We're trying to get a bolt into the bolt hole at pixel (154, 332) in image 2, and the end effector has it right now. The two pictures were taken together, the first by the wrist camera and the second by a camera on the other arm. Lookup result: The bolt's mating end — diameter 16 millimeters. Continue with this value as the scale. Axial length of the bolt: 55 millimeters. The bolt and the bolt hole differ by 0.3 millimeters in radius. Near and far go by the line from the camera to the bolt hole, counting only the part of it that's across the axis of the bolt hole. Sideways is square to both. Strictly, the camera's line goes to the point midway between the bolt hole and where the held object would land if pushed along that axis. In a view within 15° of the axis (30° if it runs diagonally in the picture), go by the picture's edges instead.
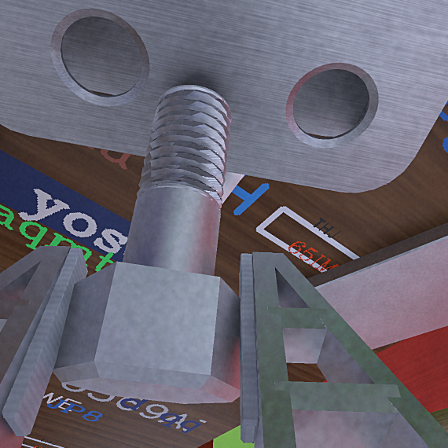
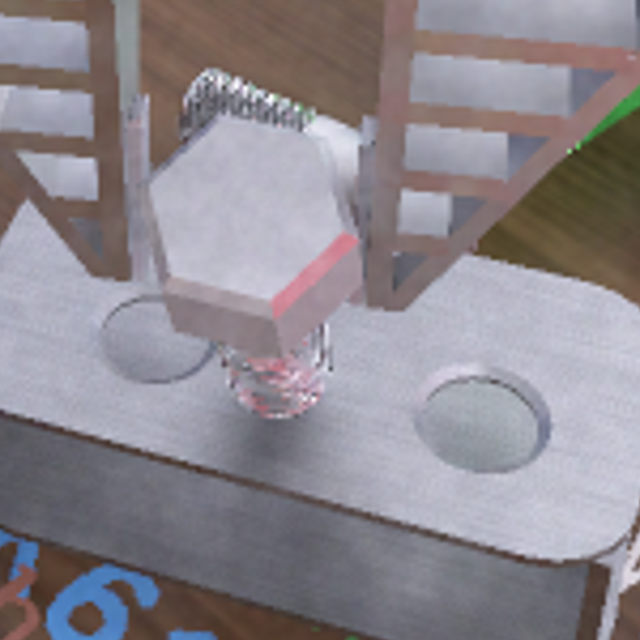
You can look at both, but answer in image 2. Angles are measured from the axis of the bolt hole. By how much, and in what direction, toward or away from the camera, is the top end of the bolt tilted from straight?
20° toward the camera
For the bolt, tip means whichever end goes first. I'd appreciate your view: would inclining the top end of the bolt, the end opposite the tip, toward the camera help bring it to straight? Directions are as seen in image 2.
No
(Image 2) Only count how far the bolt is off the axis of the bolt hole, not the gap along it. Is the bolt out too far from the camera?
No
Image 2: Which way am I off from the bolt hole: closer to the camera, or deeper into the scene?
Closer to the camera.
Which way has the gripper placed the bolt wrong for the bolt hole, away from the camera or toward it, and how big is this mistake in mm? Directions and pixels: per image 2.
Toward the camera, 10.4 mm.
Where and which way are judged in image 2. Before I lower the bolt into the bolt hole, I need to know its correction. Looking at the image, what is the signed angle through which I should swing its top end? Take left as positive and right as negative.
-6°
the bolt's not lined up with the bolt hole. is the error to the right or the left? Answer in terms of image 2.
to the right
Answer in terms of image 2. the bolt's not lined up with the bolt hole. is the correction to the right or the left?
to the left
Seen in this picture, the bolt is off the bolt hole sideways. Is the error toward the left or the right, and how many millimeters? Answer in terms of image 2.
Toward the right, 18.4 mm
